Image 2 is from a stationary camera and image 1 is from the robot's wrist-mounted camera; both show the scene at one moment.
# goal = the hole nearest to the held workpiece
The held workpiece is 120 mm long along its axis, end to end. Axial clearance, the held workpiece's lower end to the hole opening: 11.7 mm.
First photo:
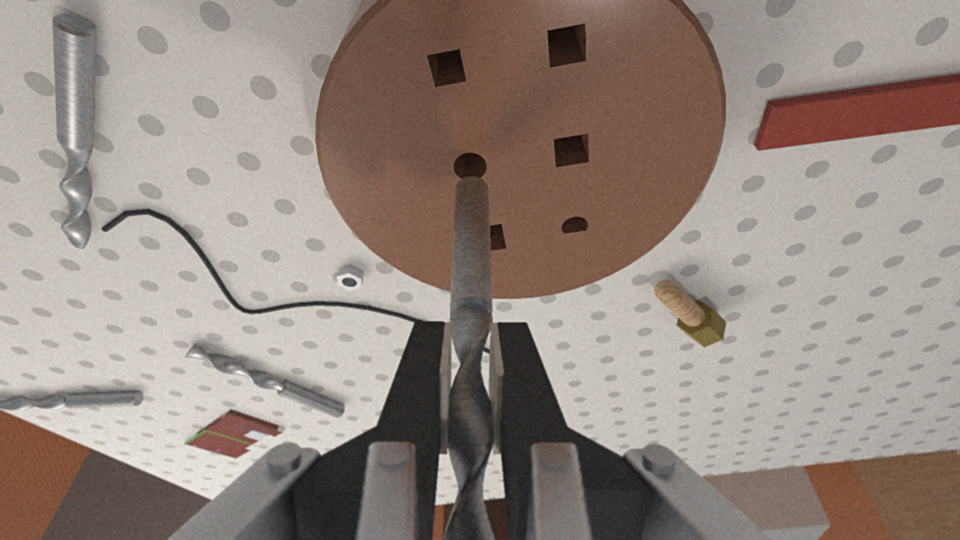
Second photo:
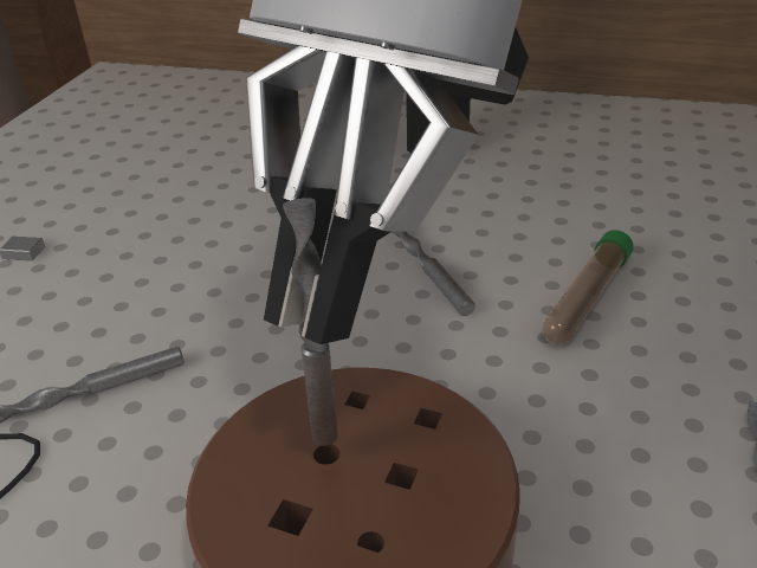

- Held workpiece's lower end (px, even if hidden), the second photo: (325, 437)
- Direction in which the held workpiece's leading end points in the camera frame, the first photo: [-0.01, -0.73, 0.68]
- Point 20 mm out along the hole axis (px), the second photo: (323, 423)
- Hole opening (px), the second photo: (326, 454)
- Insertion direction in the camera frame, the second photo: [0.04, 0.80, 0.59]
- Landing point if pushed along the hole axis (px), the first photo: (471, 168)
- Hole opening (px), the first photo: (470, 167)
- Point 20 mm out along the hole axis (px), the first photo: (469, 202)
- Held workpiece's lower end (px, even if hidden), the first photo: (471, 188)
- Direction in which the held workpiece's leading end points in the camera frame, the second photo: [0.04, 0.80, 0.59]
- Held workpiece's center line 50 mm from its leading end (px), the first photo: (471, 302)
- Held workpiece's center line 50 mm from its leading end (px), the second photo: (315, 352)
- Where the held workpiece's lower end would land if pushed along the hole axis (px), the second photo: (327, 455)

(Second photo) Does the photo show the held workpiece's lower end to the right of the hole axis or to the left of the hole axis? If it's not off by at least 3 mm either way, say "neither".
neither
